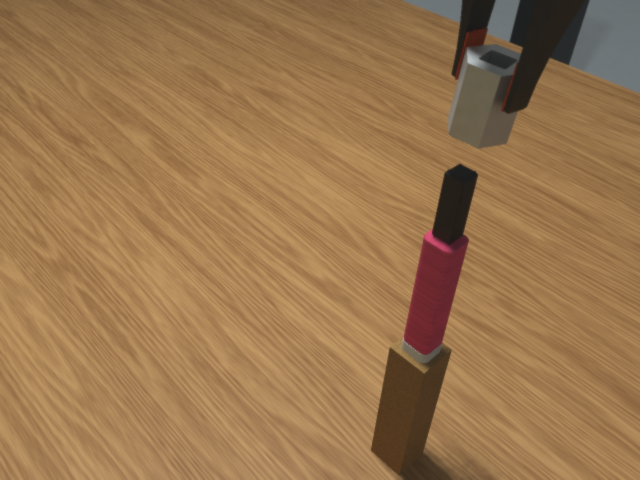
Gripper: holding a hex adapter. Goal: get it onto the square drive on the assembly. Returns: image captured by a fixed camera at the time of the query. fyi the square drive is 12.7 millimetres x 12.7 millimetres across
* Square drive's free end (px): (462, 170)
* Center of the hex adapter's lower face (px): (476, 130)
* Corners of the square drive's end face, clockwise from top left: (447, 169), (459, 162), (476, 171), (464, 178)
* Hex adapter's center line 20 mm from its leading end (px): (488, 93)
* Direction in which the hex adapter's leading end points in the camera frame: [-0.09, 0.73, 0.67]
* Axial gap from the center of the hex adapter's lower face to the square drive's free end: 25.8 mm
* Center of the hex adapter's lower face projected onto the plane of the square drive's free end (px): (465, 176)
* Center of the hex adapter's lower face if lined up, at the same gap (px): (472, 125)
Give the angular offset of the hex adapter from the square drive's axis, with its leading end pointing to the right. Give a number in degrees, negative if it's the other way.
-3.1
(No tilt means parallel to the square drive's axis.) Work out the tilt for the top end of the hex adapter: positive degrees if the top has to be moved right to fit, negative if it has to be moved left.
-3.1°
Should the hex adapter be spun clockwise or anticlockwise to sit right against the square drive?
clockwise
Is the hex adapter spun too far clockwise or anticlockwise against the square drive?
anticlockwise
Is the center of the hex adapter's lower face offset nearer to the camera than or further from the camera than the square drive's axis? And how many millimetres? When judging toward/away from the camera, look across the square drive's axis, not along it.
5.1 mm nearer
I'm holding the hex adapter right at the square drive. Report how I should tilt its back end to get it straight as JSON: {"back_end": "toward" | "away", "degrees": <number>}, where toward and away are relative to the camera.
{"back_end": "away", "degrees": 2.0}
